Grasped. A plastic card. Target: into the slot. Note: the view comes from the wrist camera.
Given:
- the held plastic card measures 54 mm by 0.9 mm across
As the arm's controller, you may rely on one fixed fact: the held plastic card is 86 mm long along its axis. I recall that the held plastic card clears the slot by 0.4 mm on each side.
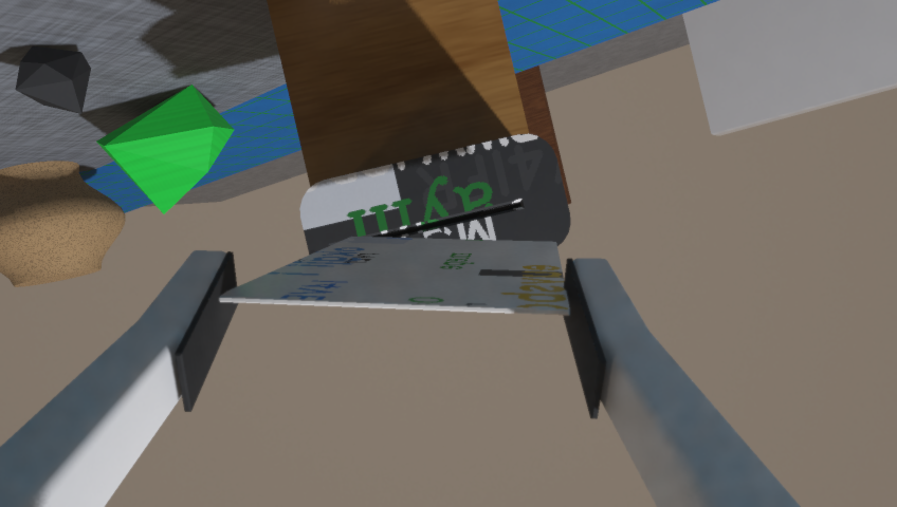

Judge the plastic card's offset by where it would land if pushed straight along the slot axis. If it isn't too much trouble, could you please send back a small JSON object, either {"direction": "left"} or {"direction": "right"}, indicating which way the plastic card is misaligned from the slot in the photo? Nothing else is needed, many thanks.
{"direction": "right"}

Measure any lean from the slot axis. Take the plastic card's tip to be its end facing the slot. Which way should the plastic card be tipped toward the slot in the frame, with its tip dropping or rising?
dropping

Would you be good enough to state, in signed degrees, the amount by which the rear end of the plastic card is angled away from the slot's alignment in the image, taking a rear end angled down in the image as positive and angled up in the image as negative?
+8°

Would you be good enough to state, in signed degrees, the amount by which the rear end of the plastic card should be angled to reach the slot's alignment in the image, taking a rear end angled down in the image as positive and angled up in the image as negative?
-8°

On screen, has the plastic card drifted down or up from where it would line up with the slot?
Down

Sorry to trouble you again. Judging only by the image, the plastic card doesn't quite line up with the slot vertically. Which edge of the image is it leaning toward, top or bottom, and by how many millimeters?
Bottom, 4 mm

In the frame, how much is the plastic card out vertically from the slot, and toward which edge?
4 mm, toward the bottom edge

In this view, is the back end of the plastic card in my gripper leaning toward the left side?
Yes

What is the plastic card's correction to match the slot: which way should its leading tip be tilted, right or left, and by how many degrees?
Left, 8 degrees

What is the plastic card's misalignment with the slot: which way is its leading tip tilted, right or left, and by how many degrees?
Right, 8 degrees

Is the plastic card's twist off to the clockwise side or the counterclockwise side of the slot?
clockwise
